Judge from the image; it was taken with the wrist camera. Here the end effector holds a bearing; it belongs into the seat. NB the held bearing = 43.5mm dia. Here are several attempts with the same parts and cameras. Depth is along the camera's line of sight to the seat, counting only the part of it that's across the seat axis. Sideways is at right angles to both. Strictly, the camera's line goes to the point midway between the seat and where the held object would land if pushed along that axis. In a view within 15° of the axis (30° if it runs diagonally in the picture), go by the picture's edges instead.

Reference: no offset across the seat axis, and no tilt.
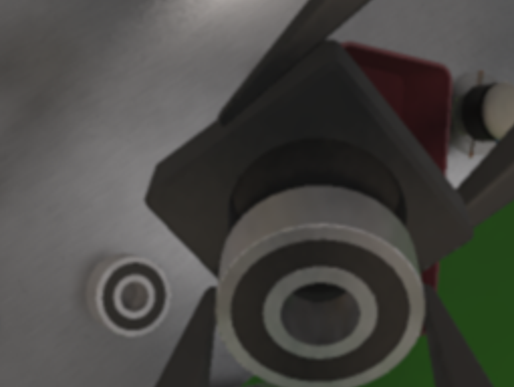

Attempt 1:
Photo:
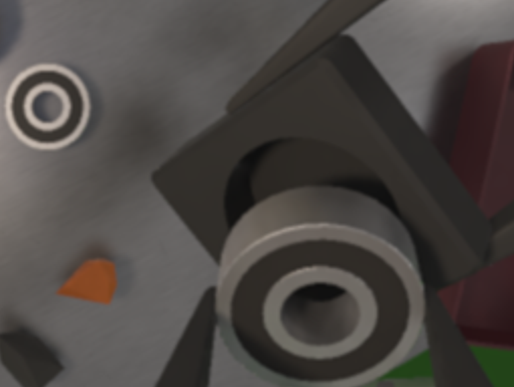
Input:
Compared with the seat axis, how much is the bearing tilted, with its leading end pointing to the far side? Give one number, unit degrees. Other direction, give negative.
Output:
11
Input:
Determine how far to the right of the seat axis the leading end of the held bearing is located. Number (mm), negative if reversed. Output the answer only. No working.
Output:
7.5
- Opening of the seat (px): (310,223)
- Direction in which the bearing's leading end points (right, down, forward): [-0.02, -0.36, 0.93]

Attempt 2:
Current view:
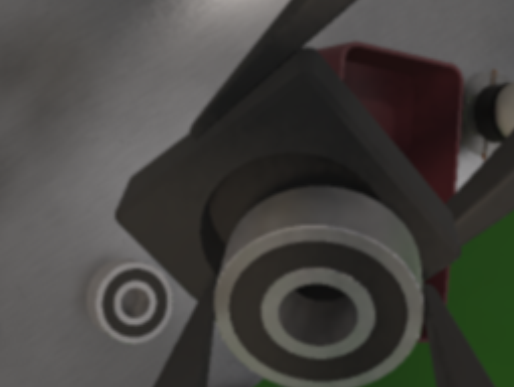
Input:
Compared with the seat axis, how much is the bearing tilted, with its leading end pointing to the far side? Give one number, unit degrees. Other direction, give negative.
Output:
-1
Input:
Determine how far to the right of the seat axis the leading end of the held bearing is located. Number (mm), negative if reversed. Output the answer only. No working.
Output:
6.7
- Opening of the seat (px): (294,237)
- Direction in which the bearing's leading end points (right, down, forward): [0.05, -0.38, 0.93]

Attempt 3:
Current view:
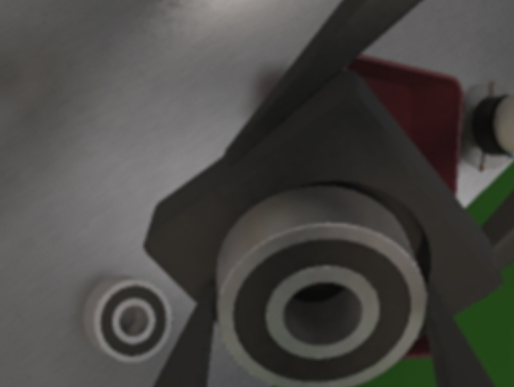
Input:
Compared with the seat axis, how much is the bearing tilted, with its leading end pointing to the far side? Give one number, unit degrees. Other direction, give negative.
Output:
0
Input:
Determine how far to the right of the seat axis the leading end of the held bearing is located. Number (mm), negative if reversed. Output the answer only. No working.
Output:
-4.1
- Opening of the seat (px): (333,267)
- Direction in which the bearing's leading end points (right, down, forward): [-0.11, -0.35, 0.93]

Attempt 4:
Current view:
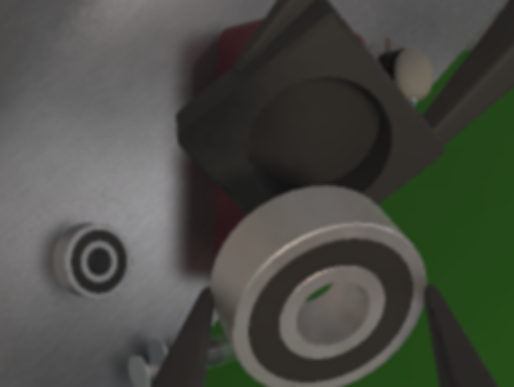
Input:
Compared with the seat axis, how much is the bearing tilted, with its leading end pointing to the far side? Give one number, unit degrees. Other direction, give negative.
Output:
-4
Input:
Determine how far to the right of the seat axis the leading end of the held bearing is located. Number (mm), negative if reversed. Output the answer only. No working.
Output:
-14.7
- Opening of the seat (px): (320,145)
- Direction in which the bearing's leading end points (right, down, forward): [-0.37, -0.36, 0.85]

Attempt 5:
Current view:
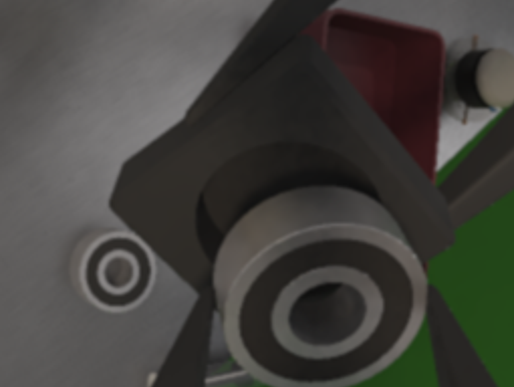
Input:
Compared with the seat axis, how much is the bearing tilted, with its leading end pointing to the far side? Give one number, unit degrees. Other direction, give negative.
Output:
3
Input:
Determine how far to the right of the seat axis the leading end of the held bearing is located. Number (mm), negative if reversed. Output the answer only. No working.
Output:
5.0
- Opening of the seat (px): (289,225)
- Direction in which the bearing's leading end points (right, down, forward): [-0.22, -0.36, 0.91]

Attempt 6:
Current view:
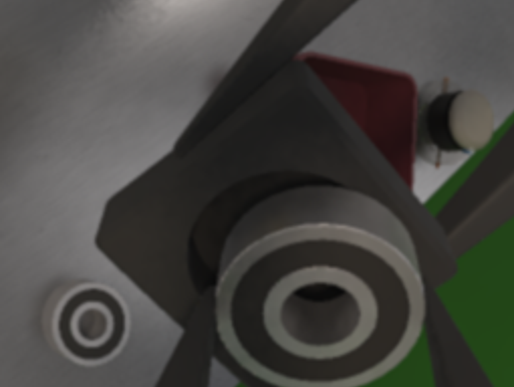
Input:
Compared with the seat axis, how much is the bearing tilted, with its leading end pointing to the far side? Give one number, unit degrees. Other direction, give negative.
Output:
0
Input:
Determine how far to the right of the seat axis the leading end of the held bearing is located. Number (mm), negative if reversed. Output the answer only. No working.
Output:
7.0
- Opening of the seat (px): (286,259)
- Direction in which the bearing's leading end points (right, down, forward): [-0.02, -0.36, 0.93]

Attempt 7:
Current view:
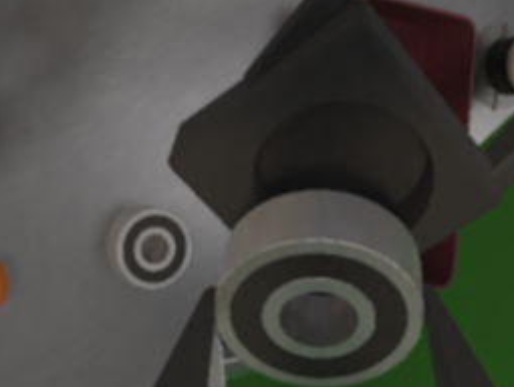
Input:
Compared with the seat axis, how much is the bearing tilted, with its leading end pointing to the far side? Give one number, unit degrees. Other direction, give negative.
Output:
-4
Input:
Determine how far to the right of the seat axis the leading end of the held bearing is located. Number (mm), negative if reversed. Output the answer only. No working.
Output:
-5.3
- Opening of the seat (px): (343,182)
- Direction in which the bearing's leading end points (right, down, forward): [0.03, -0.49, 0.87]
